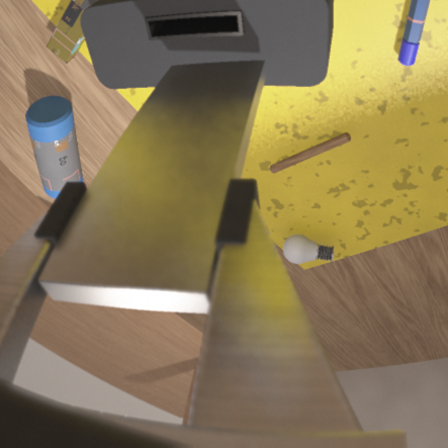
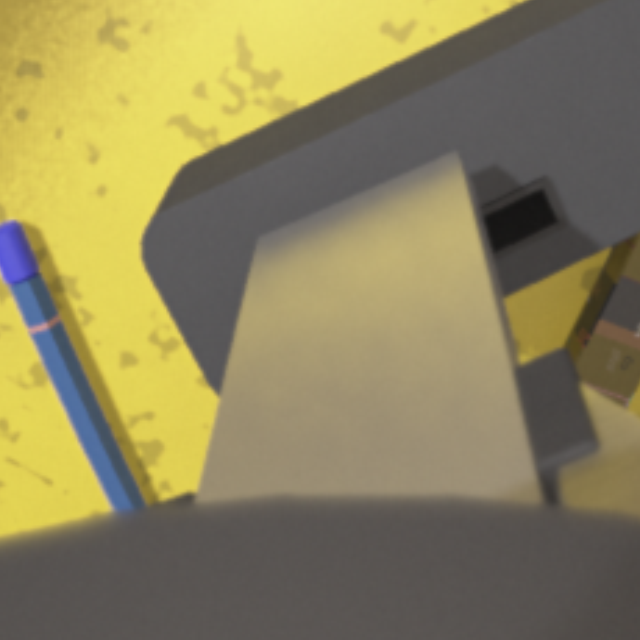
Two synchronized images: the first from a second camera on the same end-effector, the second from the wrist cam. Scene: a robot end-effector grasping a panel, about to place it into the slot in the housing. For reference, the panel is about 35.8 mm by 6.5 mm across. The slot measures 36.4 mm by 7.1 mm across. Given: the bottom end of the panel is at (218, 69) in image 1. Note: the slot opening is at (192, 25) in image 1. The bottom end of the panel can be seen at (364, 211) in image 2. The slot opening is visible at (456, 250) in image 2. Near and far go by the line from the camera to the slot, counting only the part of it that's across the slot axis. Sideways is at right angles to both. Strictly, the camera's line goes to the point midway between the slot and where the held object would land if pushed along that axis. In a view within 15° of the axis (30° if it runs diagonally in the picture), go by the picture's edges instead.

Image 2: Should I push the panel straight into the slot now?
No. Swing the panel's tail end 4° to the right and 5° nearer to the camera, pivoting on its tip. Move the panel 13 mm to the right and 14 mm further from the camera. Then push it straight in.
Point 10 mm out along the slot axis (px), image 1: (182, 36)
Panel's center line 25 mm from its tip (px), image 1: (202, 100)
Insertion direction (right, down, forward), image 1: [0.09, -0.73, 0.68]
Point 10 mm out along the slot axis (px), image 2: (463, 268)
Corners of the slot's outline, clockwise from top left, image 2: (352, 277), (543, 187), (559, 222), (369, 311)
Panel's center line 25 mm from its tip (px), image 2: (364, 274)
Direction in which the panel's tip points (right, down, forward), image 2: [0.04, -0.23, 0.97]
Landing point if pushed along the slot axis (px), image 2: (363, 199)
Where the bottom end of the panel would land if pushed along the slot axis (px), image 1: (223, 60)

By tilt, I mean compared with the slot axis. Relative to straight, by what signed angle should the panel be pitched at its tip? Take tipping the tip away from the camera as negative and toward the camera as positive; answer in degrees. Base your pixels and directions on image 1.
+7°

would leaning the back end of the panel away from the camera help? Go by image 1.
yes
